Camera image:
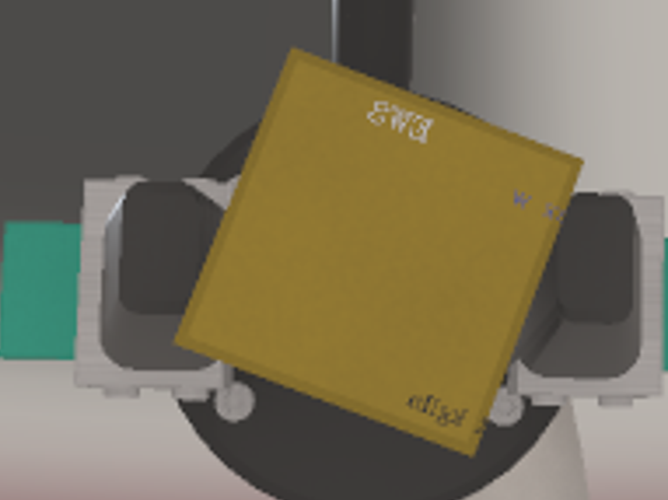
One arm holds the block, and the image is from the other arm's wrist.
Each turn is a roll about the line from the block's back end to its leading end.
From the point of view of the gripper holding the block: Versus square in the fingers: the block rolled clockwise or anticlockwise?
anticlockwise

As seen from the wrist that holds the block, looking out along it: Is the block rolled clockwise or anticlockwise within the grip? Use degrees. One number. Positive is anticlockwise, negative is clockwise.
20

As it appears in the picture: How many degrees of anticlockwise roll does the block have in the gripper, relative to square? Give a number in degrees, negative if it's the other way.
-20

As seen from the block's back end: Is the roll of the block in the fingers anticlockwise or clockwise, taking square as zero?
anticlockwise
